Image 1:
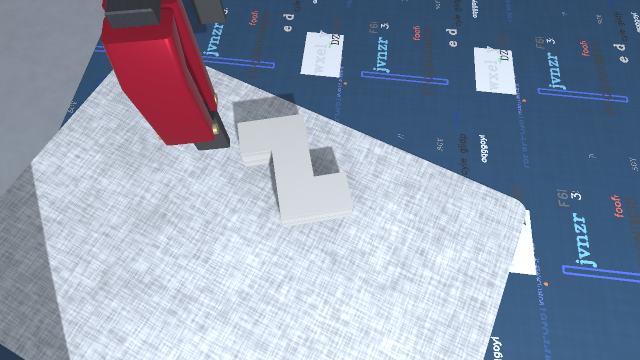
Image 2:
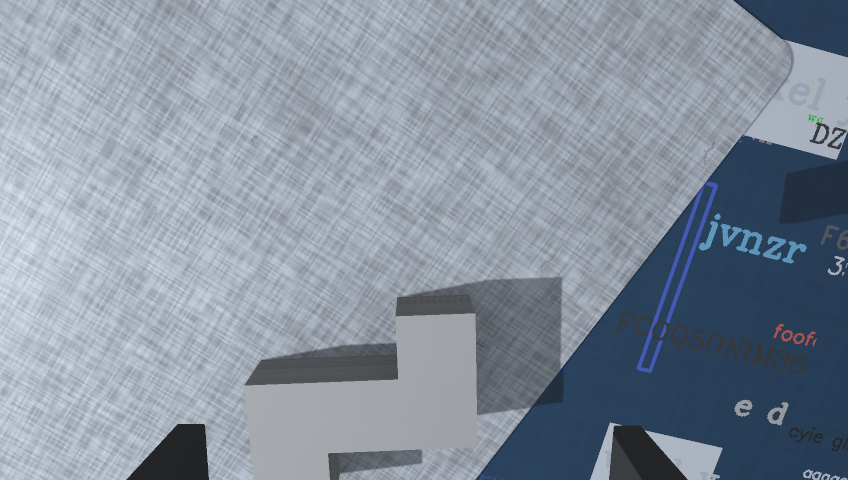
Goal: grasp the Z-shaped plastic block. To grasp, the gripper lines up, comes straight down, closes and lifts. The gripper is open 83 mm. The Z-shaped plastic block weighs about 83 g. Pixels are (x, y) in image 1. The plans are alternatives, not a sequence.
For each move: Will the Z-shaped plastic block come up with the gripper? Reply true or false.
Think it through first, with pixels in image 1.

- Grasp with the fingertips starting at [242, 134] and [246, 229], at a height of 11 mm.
Way in: a finger hits the Z-shaped plastic block at [249, 126].
Answer: false

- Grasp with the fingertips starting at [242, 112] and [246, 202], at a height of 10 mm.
Way in: clear.
The fingers overlap it by 14 mm from their tips.
Width at the pads: 29 mm
Once gripped, the pads press on it head-on.
Weight: about 83 g
Center of mass: [293, 169], 46 mm horizontally from the middle of where it's gripped
The pads can hold that.
Answer: true

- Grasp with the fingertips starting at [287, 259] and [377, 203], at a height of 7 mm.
Way in: clear.
The fingers overlap it by 16 mm from their tips.
They meet a corner or a slope.
That's too steep for friction to hold.
Answer: false

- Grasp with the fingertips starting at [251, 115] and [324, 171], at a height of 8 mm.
Way in: a finger hits the Z-shaped plastic block at [322, 175].
Answer: false

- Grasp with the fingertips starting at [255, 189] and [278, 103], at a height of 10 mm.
Way in: clear.
The fingers overlap it by 14 mm from their tips.
Width at the pads: 36 mm
Once gripped, the pads press on it about 10° from head-on.
Weight: about 83 g
Center of mass: [293, 169], 33 mm horizontally from the middle of where it's gripped
The pads can hold that.
Answer: true

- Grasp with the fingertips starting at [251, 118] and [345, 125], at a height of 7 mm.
Way in: clear.
The fingers overlap it by 17 mm from their tips.
They meet a corner or a slope.
That's too steep for friction to hold.
Answer: false
